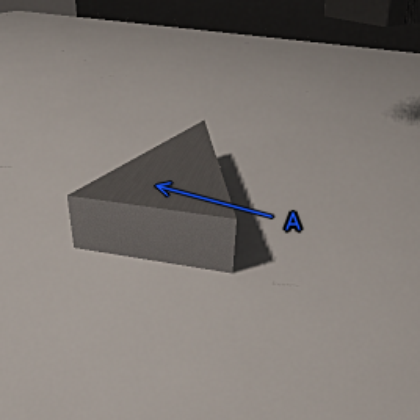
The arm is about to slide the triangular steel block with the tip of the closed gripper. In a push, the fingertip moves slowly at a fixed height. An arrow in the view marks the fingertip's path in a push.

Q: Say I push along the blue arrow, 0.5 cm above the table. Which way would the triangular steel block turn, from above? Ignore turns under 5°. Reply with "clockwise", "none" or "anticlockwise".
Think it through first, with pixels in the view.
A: The push goes from (272, 216) to (157, 185).
In the view, it goes mostly left.
The center of mass is at (172, 194). Projected to the push's height, it's at (172, 208).
The push's line passes above the center of mass.
Pushing left, above the center of mass, turns it counterclockwise.
Answer: anticlockwise
